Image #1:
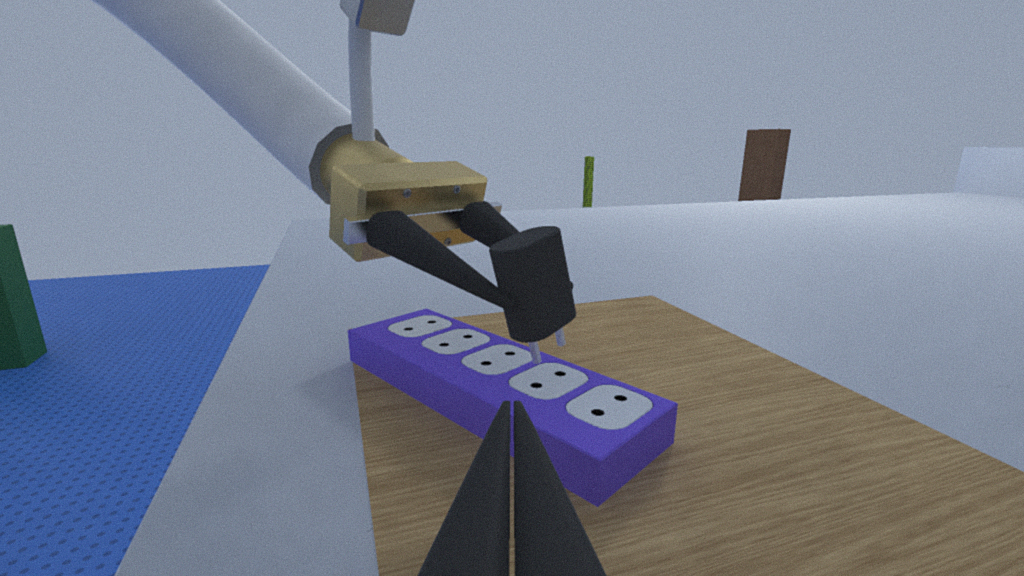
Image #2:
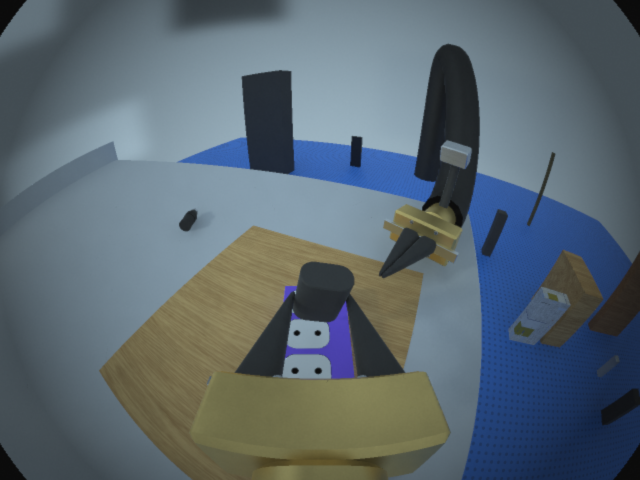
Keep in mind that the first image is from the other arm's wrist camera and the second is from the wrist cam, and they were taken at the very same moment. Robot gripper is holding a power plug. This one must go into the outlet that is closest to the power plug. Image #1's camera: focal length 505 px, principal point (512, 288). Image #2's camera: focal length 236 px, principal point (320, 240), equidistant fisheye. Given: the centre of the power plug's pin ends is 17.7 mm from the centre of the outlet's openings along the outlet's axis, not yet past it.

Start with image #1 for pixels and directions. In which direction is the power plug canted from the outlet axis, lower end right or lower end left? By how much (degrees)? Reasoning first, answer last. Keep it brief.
Lower end at (549, 353)
50 mm back along its center line: (529, 259)
If it were straight, that would be at (552, 255)
The difference has a component of 22.7 px left
At about 2.13 px/mm, that's 22.7 / 2.13 = 10.7 mm
Its upper end leans asin(10.7 / 50) = 12° that way, so its lower end points right
=> right, 12°
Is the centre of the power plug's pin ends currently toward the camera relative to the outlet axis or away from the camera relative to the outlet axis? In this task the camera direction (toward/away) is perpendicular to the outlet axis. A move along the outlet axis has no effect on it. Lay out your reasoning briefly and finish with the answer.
Image #1: lower end at (549, 353), outlet at (548, 379)
Image #2: lower end at (312, 318), outlet at (307, 333)
Let g be the gap along the axis, d the offset away from image #1's camera, and s the offset to the right in image #1
s ≈ 0.3 mm
In image #1 it looks 12.9 mm out along the axis: 0.9 g + 0.45 d = 12.9
In image #2 it looks 5.3 mm across the axis (right is positive): -0.82 d - 0.57 s = 5.3
Solving: g = 17.7 mm, d = -6.7 mm
=> toward
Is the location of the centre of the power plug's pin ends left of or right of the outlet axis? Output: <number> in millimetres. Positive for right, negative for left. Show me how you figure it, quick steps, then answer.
Lower end at (549, 353), outlet at (548, 379)
Gap along the axis ≈ 17.7 mm
Pushed straight in, it lands at (548, 385)
Its miss has a component of 0.6 px right
Scale that way ≈ 1.94 px/mm
Offset = 0.6 / 1.94 = 0.3 mm
=> 0.3
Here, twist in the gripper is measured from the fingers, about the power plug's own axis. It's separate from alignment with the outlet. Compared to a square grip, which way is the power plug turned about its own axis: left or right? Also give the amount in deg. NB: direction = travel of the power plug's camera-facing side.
left, 1°
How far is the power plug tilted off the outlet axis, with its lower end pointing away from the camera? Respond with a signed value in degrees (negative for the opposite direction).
4
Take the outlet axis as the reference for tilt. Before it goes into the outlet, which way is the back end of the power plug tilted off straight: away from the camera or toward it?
The back end is tilted 4° toward the camera.
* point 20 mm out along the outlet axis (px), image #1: (549, 343)
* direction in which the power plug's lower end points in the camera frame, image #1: [0.21, 0.92, 0.33]
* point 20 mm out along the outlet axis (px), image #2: (306, 320)
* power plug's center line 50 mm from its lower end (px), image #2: (324, 284)
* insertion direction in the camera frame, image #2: [0.00, 0.81, 0.59]
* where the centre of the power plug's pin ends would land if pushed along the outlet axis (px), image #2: (312, 329)
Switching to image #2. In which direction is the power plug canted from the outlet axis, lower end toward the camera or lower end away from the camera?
away
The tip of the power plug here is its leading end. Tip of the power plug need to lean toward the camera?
Yes
